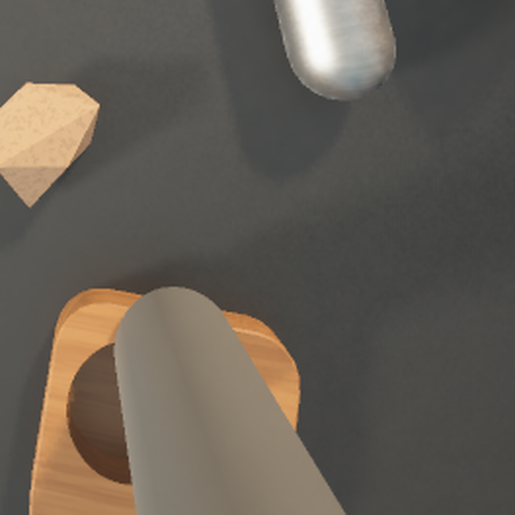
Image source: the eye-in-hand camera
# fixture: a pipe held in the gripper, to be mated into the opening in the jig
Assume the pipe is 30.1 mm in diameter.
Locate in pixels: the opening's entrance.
(132, 411)
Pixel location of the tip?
(175, 352)
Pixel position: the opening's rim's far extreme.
(149, 482)
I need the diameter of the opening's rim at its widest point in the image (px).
145
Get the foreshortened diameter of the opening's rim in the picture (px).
130
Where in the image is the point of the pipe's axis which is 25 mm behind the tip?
(191, 397)
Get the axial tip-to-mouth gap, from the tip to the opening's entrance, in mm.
2
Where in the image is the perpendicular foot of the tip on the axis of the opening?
(132, 416)
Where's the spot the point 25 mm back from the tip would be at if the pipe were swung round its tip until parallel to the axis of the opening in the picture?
(191, 397)
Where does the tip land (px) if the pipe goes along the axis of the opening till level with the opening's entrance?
(173, 348)
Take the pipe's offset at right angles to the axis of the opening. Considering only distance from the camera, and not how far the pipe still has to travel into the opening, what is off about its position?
It is too close to the camera
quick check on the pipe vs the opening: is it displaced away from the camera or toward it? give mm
toward the camera, 11 mm
